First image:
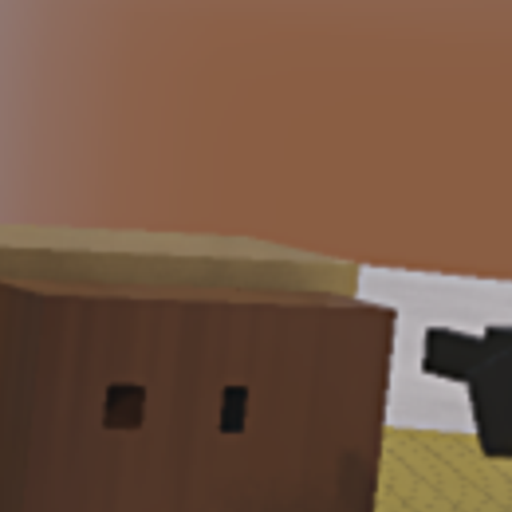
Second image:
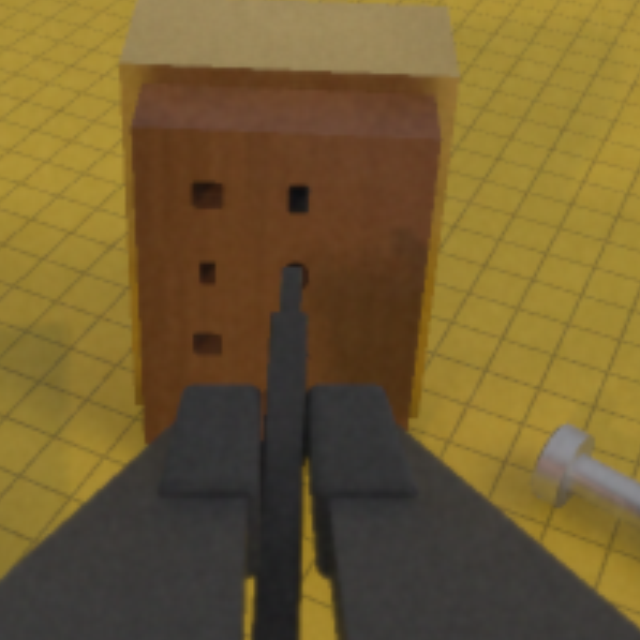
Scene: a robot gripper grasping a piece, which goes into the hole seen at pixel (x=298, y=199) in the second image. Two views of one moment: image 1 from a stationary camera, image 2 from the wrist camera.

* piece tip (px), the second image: [291, 281]
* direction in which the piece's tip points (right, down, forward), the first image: [-0.56, -0.15, 0.82]
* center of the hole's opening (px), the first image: [233, 409]
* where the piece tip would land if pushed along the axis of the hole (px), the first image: [241, 298]
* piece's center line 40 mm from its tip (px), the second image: [277, 609]

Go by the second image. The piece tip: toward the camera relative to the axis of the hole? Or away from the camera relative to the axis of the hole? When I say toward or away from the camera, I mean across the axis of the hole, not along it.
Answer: toward

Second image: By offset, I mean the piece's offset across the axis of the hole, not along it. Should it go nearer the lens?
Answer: No

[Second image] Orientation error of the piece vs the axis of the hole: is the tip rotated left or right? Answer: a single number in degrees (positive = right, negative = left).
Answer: 0

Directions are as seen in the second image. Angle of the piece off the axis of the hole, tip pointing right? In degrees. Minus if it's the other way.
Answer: 0
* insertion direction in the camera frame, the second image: [0.04, -0.55, 0.83]
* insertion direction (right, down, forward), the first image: [-0.56, -0.15, 0.82]

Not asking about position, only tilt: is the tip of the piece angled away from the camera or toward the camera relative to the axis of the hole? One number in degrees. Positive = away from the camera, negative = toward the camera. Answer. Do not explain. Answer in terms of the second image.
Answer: 0
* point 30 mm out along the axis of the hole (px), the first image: [426, 471]
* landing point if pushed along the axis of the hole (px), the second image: [297, 130]
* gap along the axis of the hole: 29.5 mm
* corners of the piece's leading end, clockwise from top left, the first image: [424, 326], [445, 326], [440, 373], [420, 373]
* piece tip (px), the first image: [432, 349]
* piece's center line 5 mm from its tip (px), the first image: [468, 359]
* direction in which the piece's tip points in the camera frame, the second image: [0.04, -0.55, 0.83]

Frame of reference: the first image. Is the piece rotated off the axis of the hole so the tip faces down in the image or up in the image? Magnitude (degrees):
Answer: 0°
